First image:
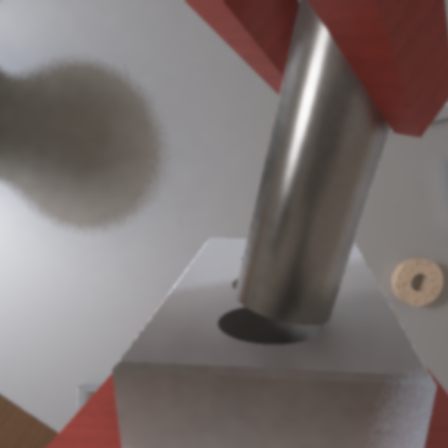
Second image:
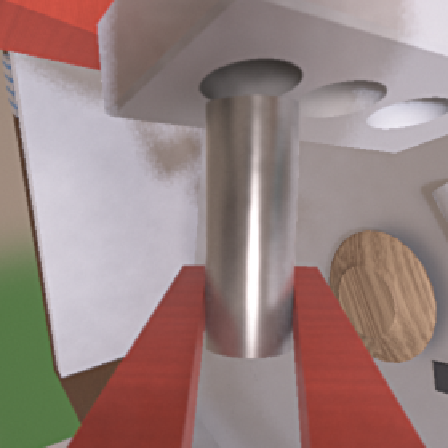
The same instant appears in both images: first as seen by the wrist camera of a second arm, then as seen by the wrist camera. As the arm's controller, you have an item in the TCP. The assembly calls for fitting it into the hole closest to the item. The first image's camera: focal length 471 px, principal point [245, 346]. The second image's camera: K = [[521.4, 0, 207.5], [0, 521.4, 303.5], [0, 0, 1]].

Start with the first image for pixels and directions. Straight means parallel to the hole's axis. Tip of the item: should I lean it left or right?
Right.
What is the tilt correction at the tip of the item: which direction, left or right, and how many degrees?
Right, 12°
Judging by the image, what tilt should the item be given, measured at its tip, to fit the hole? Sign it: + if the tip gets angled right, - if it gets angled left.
12°
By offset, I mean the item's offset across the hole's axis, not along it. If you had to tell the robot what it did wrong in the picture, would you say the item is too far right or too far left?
I'd say it's too far right.
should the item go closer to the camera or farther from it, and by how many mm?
closer to the camera, 1 mm
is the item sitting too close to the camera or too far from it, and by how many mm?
too far from the camera, 1 mm
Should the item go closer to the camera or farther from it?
Closer
